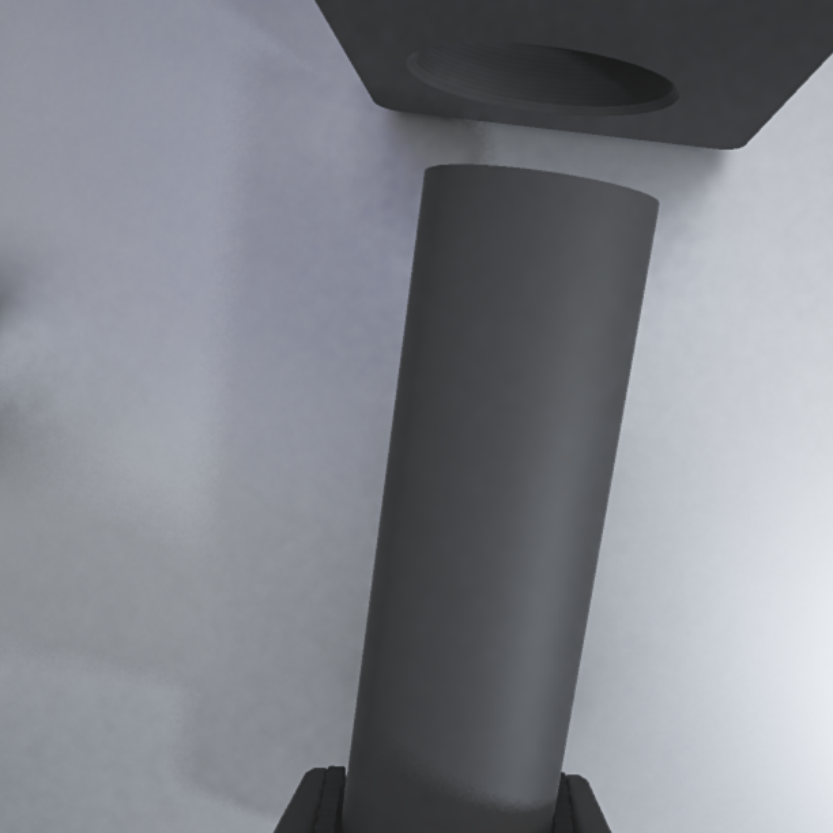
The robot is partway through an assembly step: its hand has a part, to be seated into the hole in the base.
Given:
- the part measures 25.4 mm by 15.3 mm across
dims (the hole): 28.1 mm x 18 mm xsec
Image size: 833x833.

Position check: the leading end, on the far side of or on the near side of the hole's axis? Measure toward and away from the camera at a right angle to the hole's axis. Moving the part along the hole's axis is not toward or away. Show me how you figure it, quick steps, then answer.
Leading end at (541, 188), hole at (540, 82)
Gap along the axis ≈ 11.4 mm
Pushed straight in, it lands at (558, 75)
Its miss has a component of 9.1 px to the near side
Scale that way ≈ 3.47 px/mm
Offset = 9.1 / 3.47 = 2.6 mm
Final answer: near side
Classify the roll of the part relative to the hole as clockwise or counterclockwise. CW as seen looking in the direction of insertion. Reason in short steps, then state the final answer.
Across its leading end, its midline runs from (426, 171) to (656, 205)
Matched to the hole, that would run from (427, 174) to (658, 203)
So it's rolled about 5° clockwise
Final answer: clockwise
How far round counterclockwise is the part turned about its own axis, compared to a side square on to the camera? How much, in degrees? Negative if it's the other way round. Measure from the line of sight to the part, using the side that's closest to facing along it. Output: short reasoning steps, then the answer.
Across its leading end, its midline runs from (426, 171) to (656, 205)
Square to the camera, that would run from (426, 173) to (658, 203)
So it's rolled about 4° clockwise
Final answer: -4
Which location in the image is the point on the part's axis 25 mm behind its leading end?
(506, 419)
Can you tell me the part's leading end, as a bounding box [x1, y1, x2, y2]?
[425, 164, 659, 210]
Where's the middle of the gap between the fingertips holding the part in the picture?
(446, 789)
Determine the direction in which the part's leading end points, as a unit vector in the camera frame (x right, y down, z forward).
[0.14, -0.98, -0.15]
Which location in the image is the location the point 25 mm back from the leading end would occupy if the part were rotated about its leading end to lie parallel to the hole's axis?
(506, 419)
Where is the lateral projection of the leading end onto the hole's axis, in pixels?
(524, 192)
